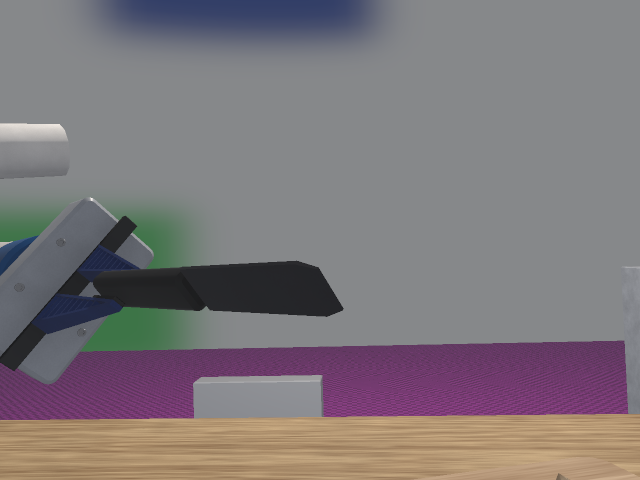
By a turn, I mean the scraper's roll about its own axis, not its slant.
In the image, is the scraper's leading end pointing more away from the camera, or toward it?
toward
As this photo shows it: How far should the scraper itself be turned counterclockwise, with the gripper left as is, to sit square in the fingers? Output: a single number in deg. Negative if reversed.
11
